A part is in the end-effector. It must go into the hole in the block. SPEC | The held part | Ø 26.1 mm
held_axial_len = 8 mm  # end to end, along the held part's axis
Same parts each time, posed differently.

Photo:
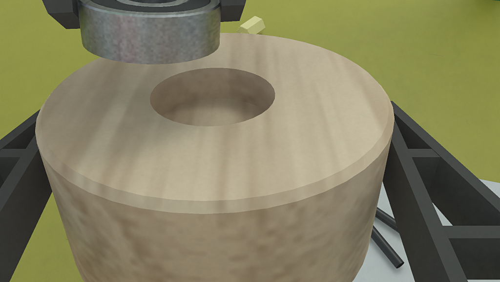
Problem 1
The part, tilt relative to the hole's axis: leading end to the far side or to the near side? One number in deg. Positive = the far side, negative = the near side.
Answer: -2.7
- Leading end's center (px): (152, 40)

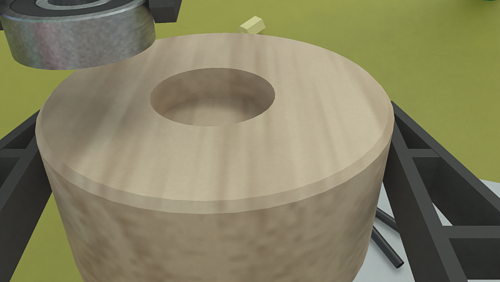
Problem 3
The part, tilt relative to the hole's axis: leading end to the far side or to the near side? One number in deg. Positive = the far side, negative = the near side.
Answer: -1.1
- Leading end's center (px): (86, 42)

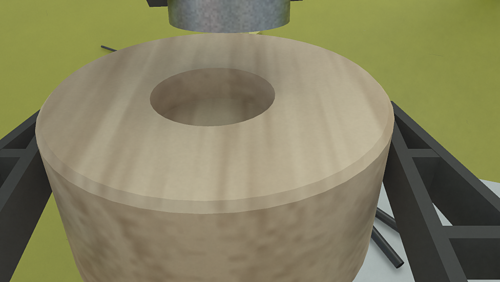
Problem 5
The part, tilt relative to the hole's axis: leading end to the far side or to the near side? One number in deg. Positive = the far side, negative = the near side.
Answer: -7.5
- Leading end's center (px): (229, 19)

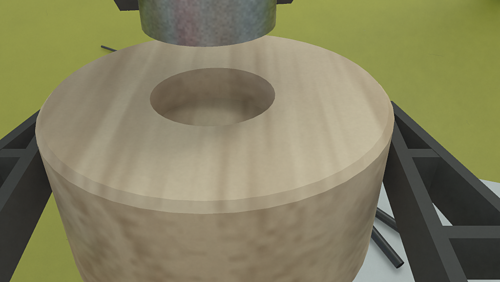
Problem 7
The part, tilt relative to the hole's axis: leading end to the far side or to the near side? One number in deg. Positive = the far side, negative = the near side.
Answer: 0.0
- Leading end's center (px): (209, 21)

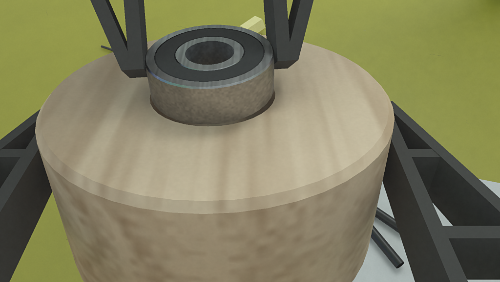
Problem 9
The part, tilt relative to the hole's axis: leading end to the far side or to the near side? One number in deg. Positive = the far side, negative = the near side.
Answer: 5.9
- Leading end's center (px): (212, 87)

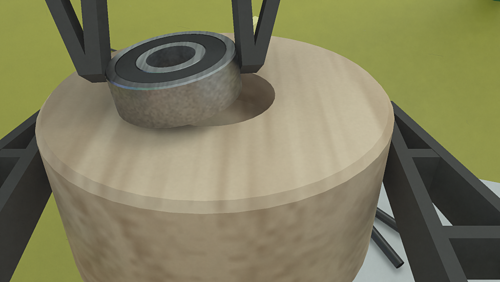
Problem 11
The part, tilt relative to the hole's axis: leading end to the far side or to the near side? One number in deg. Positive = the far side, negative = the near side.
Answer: 0.5
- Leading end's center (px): (179, 92)

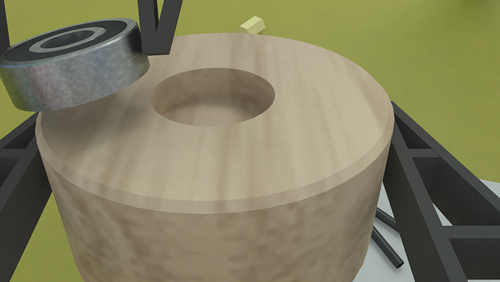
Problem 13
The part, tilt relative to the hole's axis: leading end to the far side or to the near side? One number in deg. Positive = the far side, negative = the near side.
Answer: -6.3
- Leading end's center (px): (83, 80)
